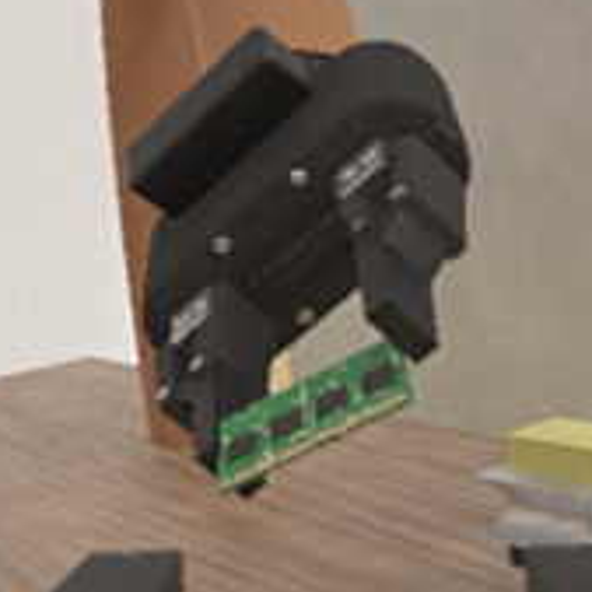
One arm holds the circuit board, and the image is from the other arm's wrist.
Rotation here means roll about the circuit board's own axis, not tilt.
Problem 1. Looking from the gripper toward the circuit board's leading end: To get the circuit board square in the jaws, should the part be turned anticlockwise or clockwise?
Clockwise

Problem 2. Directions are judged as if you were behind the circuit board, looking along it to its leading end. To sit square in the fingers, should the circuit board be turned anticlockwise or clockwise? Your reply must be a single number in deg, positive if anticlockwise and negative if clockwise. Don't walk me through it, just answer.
-14

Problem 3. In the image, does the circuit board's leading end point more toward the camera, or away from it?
Toward
